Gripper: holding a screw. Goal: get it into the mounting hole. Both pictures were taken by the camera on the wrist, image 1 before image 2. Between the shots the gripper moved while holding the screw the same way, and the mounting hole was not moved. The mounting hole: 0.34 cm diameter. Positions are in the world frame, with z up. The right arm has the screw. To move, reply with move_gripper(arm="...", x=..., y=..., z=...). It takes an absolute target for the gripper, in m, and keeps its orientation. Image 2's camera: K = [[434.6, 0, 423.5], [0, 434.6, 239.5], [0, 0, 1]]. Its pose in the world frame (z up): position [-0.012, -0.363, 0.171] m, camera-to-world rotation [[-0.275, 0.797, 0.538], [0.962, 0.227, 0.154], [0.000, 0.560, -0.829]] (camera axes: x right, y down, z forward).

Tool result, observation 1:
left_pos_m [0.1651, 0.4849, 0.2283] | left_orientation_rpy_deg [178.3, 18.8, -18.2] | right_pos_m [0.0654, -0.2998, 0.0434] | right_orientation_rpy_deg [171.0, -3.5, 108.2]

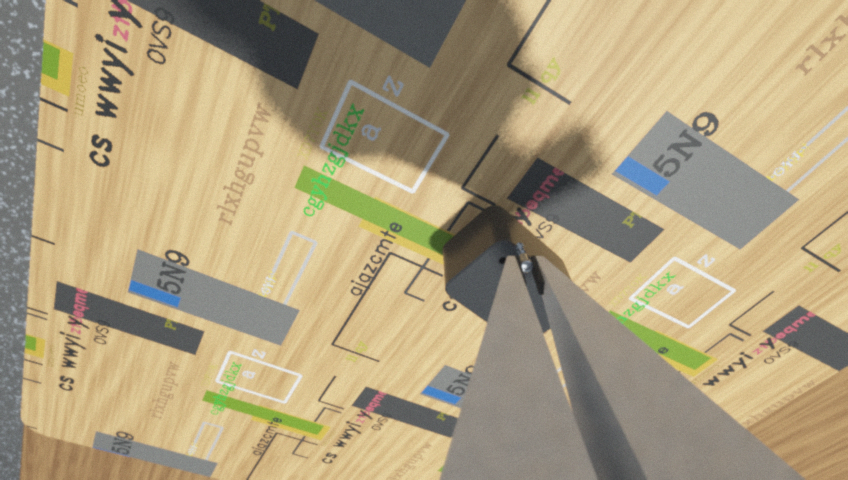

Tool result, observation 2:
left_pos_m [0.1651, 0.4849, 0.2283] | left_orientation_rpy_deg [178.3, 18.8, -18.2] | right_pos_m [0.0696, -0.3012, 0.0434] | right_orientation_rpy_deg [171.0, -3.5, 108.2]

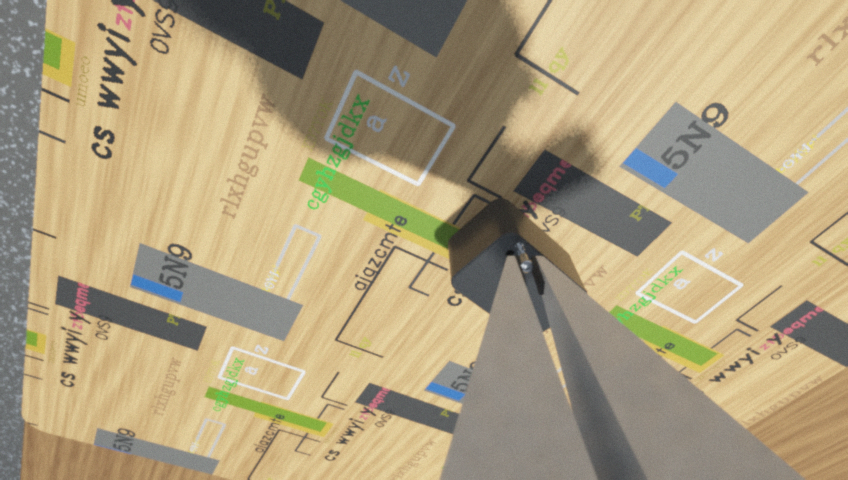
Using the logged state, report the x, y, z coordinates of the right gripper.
[0.0696, -0.3012, 0.0434]
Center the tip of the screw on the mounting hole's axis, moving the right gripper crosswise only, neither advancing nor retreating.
move_gripper(arm="right", x=0.0757, y=-0.3021, z=0.0434)
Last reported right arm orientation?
[171.0, -3.5, 108.2]
